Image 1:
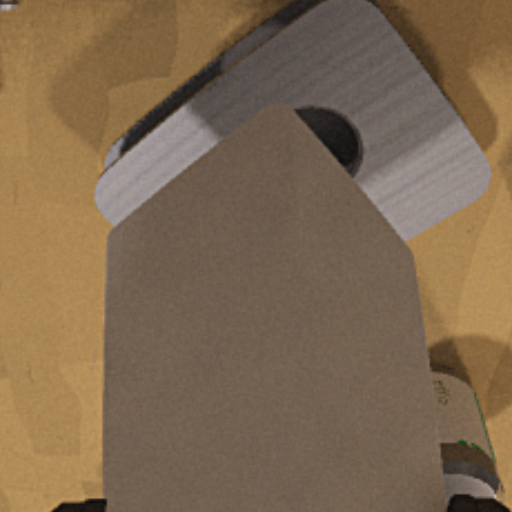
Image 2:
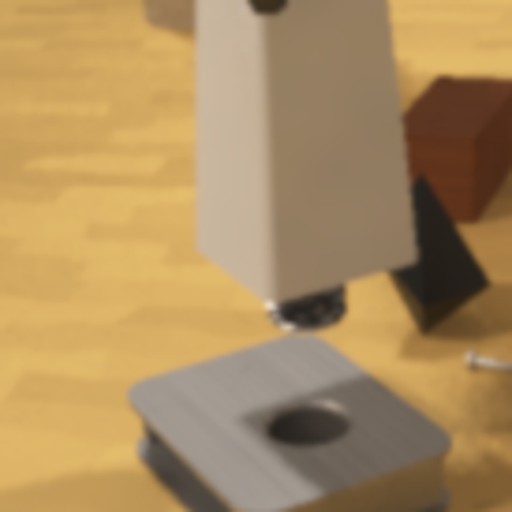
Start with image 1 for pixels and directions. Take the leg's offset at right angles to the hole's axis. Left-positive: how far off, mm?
9.1 mm

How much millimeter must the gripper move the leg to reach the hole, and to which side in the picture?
9.1 mm to the right
